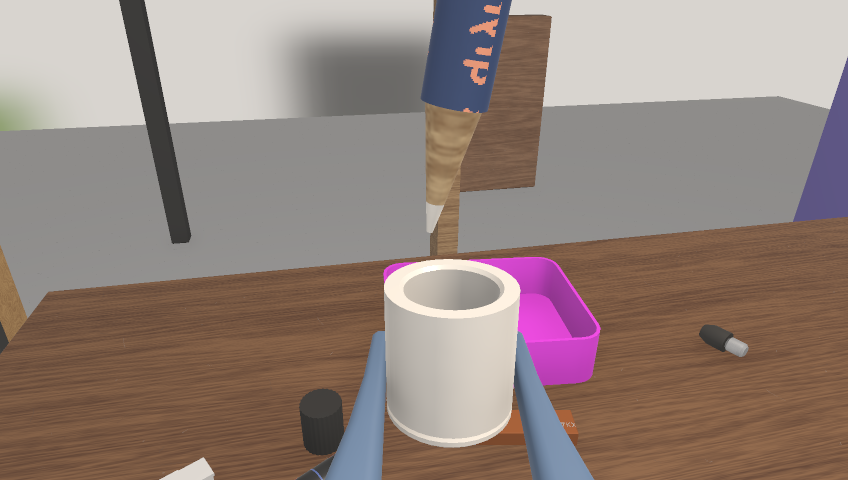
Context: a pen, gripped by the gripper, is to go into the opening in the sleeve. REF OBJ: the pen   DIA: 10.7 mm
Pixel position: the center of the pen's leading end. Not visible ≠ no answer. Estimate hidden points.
[429, 231]
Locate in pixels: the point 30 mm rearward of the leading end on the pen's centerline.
[464, 50]
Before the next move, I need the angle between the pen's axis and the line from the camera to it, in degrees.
67°
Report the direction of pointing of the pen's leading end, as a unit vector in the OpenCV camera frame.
[-0.17, 0.90, 0.40]
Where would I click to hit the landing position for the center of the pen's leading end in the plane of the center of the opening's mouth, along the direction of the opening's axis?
[429, 291]
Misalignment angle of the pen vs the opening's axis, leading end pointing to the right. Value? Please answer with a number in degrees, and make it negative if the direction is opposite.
-10
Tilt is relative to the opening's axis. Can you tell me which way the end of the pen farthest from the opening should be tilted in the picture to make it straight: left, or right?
Left
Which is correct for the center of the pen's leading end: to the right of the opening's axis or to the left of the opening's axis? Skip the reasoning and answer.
Left
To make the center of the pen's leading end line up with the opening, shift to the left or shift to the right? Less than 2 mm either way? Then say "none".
Right
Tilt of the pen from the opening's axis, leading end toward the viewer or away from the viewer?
Away
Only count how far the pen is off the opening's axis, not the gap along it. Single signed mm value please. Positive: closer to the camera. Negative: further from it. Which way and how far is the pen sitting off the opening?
2.8
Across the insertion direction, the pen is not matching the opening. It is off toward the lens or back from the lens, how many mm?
Toward the lens, 2.8 mm.
